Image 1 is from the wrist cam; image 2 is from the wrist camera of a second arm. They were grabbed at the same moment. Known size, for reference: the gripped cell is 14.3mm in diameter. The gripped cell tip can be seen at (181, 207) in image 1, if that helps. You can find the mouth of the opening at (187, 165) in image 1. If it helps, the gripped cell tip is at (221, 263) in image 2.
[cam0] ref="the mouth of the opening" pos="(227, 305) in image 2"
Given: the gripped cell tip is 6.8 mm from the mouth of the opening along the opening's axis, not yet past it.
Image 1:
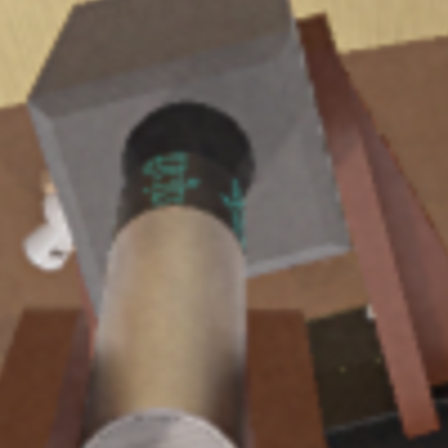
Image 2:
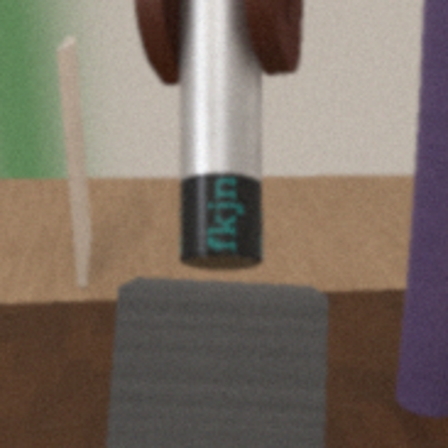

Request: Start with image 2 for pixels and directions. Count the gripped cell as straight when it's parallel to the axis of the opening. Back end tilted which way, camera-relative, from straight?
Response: Toward the camera.

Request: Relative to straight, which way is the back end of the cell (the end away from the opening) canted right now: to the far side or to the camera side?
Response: Camera side

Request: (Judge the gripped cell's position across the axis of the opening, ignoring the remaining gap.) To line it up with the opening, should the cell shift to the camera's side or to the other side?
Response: the other side

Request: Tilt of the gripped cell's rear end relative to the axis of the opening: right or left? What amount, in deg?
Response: 2.9° left

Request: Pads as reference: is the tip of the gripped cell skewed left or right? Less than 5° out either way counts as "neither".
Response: neither
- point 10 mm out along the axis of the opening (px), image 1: (185, 192)
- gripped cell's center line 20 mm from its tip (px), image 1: (174, 297)
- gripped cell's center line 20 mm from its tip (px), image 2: (221, 149)
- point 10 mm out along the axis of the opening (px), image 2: (230, 251)
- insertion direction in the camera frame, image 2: [-0.03, 0.98, -0.18]
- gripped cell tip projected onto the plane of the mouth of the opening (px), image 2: (219, 301)
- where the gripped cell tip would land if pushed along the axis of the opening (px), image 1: (183, 188)

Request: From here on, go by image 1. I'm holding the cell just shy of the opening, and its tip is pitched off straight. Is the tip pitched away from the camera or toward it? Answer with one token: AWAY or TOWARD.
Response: TOWARD
